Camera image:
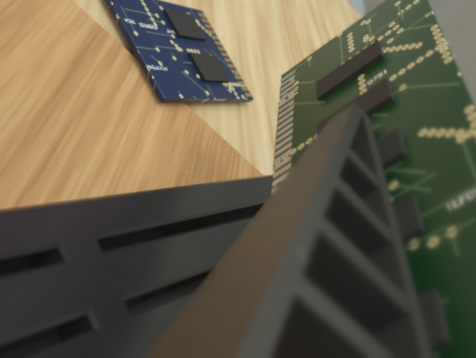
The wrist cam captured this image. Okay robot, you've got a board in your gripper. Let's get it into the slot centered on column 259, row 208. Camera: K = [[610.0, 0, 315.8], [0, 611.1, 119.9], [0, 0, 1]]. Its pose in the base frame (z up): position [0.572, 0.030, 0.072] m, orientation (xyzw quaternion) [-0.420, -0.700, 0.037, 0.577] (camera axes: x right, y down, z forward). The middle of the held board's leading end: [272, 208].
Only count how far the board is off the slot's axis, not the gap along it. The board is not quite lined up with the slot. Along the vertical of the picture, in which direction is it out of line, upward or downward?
Downward
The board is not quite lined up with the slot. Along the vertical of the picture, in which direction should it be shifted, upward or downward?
Upward
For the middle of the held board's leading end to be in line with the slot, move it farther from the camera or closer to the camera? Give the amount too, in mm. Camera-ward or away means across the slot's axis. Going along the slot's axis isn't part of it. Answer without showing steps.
22.1 mm farther
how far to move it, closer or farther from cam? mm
farther, 22.1 mm
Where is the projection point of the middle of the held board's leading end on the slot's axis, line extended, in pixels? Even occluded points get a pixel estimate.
[314, 171]
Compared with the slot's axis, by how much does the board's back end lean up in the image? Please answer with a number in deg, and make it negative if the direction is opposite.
-0.7
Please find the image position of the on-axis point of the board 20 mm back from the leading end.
[382, 139]
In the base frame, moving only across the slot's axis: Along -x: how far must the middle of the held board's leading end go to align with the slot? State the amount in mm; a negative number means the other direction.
19.4
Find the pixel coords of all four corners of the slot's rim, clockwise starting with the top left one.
[107, 235], [335, 187], [339, 194], [113, 248]
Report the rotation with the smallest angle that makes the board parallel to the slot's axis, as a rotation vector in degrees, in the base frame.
[1, 0, 0]
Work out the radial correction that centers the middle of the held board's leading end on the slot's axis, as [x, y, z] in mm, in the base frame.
[-19.4, 10.6, 0.0]
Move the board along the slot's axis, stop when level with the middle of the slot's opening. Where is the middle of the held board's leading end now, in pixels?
[206, 251]
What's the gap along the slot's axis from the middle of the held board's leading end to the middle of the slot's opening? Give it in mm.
13.8 mm
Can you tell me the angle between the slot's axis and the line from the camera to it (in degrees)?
61.7
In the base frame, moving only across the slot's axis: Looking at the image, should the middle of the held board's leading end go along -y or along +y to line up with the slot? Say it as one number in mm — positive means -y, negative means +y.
-10.6
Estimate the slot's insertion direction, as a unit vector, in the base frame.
[0.00, 0.00, -1.00]
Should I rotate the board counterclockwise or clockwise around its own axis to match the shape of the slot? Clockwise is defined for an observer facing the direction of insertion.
clockwise
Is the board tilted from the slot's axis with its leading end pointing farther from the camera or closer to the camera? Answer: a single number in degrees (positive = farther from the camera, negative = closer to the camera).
-0.8
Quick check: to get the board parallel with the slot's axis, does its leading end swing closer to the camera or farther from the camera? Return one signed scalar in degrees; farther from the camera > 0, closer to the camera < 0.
0.8
